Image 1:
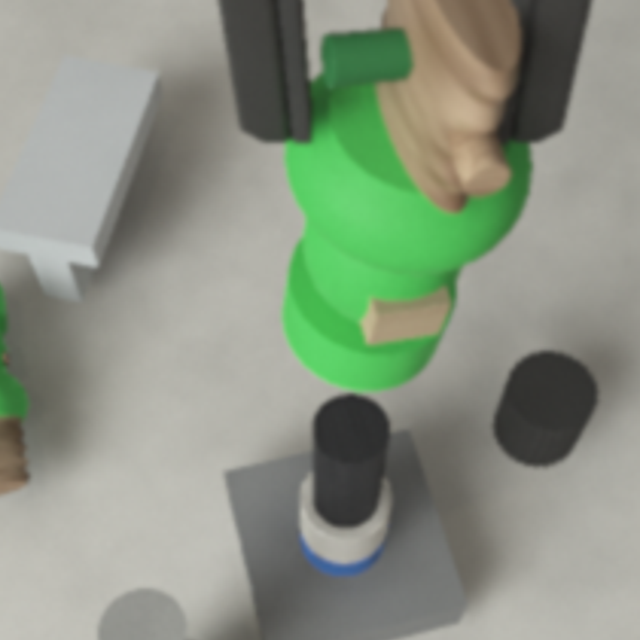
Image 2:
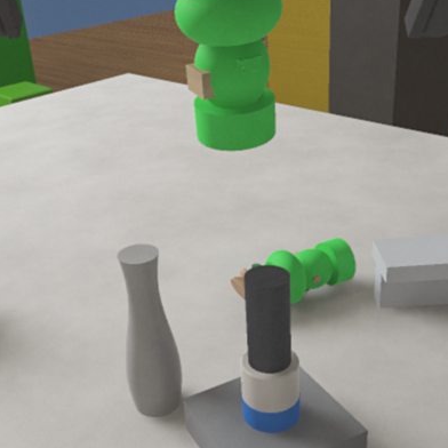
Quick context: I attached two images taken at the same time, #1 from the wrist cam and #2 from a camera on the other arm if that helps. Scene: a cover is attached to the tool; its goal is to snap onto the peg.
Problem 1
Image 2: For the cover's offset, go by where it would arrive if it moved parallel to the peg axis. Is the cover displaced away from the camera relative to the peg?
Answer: No
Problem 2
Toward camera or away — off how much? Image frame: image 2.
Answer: 1.7 mm toward the camera.
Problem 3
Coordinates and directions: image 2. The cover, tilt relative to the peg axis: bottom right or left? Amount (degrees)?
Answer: Right, 1°
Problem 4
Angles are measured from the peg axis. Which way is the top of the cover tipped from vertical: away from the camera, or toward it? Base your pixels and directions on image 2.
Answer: toward
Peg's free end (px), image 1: (351, 428)
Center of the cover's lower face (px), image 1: (361, 321)
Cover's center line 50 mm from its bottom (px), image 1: (435, 72)
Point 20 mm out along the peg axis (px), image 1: (355, 377)
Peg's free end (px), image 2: (266, 276)
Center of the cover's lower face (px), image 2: (236, 134)
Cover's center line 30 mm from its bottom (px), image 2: (230, 33)
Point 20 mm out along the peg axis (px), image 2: (265, 222)
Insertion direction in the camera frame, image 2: [0.08, 0.88, 0.47]
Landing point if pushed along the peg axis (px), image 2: (243, 279)
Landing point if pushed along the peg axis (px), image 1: (350, 464)
